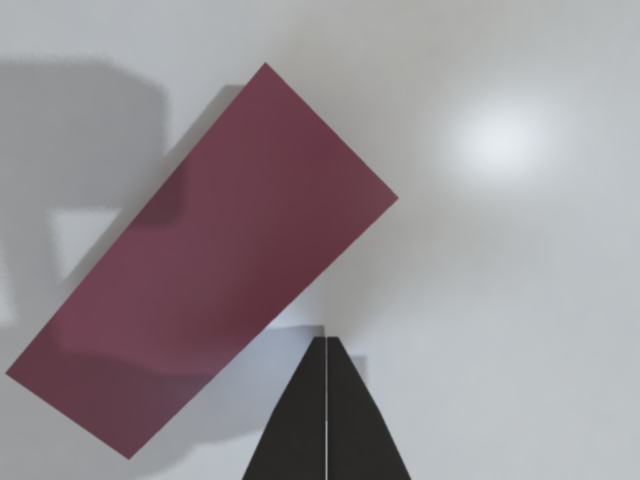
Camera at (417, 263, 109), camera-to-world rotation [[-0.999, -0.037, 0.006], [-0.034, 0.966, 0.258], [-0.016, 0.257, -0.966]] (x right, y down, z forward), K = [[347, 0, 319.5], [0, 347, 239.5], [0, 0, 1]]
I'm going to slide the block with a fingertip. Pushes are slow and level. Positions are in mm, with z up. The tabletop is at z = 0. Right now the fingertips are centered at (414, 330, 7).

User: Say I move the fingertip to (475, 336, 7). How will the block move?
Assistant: It slides, and turns clockwise by about 20° (seen from above).
